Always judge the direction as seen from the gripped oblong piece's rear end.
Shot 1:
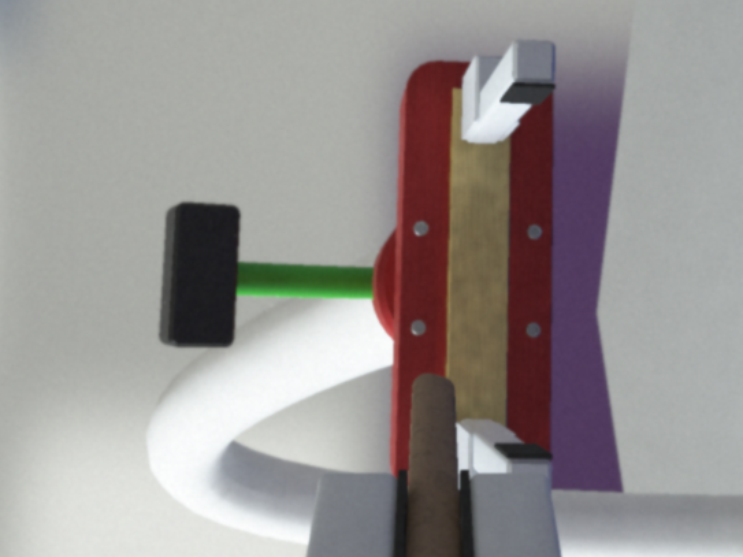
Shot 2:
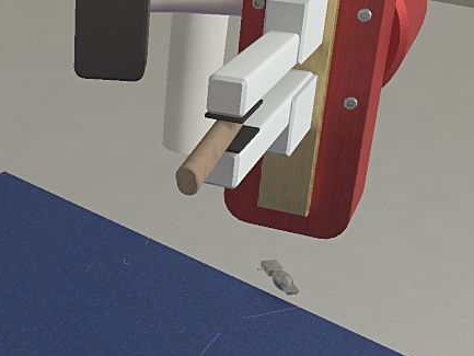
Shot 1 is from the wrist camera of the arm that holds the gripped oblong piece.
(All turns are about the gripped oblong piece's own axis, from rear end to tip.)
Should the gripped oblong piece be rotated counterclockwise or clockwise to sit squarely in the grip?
counterclockwise
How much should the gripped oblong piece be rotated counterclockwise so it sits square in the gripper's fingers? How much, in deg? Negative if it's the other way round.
15.6
